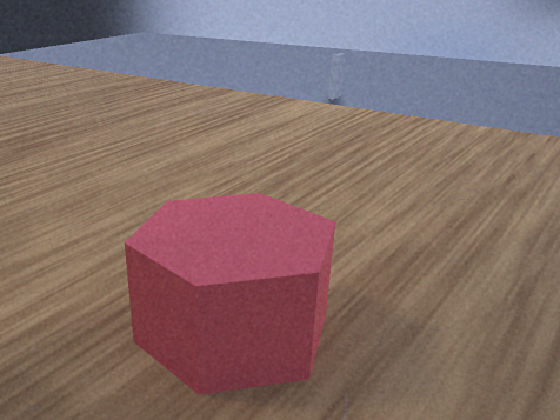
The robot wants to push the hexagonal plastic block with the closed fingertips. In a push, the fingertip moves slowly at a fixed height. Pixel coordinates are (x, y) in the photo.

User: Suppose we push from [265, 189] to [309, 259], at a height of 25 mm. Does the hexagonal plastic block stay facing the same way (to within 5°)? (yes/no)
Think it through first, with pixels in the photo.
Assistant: In the photo, it goes mostly down.
The center of mass is at [232, 283]. Projected to the push's height, it's at [232, 260].
The push's line passes right of the center of mass.
Pushing down, right of the center of mass, turns it clockwise.
Answer: no
